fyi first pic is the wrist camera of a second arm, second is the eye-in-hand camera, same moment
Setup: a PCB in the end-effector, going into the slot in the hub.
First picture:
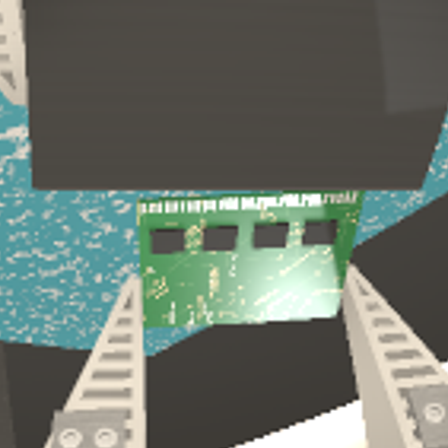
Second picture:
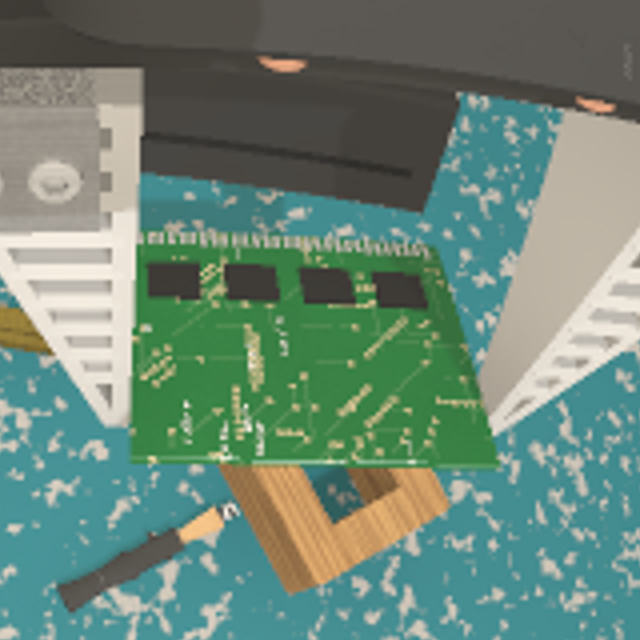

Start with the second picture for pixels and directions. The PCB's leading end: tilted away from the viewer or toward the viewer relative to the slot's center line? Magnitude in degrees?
Toward, 4°
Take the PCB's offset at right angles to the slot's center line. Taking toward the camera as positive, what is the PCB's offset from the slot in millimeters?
-7.3 mm
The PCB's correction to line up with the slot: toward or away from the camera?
Toward
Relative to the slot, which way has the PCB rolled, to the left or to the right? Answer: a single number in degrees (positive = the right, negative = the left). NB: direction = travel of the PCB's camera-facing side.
-2
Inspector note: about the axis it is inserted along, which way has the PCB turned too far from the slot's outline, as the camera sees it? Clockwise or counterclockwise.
counterclockwise
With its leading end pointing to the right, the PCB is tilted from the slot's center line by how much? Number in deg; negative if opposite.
-5
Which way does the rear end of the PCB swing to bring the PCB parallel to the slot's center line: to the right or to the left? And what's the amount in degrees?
Left, 5°
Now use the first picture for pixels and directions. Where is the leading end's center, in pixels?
[253, 194]
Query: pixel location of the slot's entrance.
[252, 144]
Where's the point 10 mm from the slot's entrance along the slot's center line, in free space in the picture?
[246, 178]
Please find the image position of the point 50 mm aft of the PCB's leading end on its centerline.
[241, 316]
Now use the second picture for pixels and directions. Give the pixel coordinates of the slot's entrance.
[268, 150]
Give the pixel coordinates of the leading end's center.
[286, 237]
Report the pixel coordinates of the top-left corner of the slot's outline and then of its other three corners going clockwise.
[120, 129], [411, 170], [408, 178], [120, 137]
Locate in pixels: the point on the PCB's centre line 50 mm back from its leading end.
[321, 450]
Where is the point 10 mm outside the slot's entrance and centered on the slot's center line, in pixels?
[269, 178]
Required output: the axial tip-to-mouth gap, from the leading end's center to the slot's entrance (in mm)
20.1 mm
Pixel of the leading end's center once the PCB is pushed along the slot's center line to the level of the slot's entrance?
[283, 178]
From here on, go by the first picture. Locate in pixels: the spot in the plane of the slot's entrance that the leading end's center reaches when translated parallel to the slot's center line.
[264, 129]
